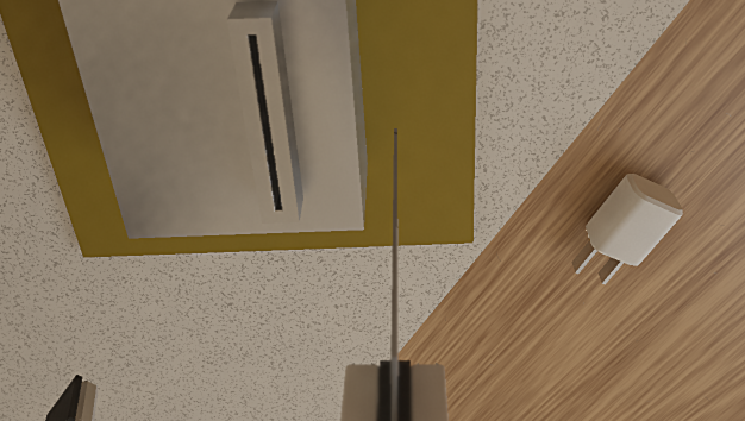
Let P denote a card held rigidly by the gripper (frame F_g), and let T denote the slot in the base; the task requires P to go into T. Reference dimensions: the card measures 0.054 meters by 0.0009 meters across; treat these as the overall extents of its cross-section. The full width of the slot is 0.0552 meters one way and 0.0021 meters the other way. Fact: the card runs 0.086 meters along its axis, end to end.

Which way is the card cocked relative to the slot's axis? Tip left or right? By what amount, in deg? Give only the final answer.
Right, 1°
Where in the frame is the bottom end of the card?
(396, 217)
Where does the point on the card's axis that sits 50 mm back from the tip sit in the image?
(395, 338)
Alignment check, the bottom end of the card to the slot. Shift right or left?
Left
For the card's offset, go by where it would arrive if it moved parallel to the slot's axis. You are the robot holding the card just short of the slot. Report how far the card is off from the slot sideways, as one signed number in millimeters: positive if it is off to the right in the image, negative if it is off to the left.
+38 mm
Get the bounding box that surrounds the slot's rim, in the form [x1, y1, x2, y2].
[247, 36, 282, 210]
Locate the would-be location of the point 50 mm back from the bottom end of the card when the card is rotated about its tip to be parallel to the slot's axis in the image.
(397, 357)
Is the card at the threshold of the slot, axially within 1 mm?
No
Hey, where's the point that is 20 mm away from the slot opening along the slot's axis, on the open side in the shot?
(254, 170)
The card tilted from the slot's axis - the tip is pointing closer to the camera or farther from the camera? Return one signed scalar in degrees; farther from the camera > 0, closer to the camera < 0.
+6
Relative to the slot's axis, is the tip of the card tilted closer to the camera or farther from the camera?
Farther
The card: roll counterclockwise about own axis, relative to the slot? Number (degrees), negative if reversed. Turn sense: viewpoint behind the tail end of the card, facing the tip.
-2
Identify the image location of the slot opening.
(266, 129)
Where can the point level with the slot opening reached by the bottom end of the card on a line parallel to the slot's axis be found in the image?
(395, 195)
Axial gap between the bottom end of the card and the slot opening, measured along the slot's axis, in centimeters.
1.0 cm
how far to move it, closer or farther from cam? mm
closer, 17 mm
